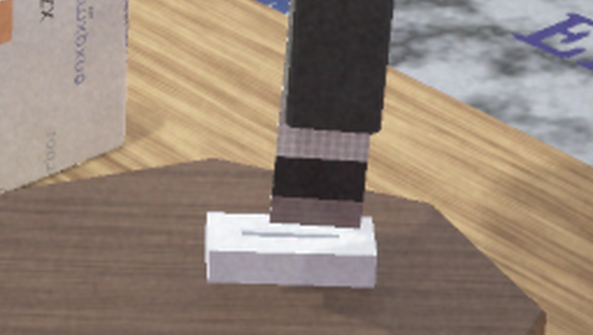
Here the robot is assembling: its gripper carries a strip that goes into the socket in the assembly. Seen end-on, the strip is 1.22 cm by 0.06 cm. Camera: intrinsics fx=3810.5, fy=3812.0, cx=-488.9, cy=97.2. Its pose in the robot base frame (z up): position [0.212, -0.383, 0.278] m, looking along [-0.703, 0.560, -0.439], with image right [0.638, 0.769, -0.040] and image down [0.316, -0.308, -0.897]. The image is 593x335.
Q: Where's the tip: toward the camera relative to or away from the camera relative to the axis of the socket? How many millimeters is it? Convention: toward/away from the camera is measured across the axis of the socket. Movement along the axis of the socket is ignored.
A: Toward, 8 mm
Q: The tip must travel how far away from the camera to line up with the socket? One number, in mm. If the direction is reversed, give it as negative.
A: 8
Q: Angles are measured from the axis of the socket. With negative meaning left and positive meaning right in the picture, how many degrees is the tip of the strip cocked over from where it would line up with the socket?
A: -2°
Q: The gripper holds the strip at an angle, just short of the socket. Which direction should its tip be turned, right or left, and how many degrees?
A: Right, 2 degrees
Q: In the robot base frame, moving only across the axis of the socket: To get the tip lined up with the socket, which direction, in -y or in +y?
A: +y
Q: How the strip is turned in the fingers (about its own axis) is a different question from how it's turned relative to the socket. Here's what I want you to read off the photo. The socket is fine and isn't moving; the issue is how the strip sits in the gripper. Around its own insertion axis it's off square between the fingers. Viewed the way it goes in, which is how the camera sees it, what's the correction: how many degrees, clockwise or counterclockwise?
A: 5 degrees clockwise
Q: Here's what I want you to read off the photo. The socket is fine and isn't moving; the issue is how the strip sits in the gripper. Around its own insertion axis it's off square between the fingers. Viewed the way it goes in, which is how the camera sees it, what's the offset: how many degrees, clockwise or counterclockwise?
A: 5 degrees counterclockwise
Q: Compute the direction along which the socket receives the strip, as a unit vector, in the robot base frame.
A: [0.00, 0.00, -1.00]
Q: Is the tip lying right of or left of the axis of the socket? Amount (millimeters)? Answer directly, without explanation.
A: Right, 3 mm
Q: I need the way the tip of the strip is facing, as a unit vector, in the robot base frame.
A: [0.00, -0.06, -1.00]
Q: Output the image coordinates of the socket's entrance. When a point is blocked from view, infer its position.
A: [290, 233]
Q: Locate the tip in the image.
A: [314, 225]
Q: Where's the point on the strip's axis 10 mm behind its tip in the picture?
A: [321, 158]
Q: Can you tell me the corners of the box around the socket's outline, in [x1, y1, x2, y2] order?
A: [242, 229, 339, 238]
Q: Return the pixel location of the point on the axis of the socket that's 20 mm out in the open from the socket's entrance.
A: [298, 104]
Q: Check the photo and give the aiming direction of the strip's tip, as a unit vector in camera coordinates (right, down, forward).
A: [-0.01, 0.92, 0.40]
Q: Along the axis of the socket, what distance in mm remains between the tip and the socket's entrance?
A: 6 mm
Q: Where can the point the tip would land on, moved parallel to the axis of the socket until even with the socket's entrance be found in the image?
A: [312, 263]
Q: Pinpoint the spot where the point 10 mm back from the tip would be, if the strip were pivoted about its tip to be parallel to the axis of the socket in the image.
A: [318, 159]
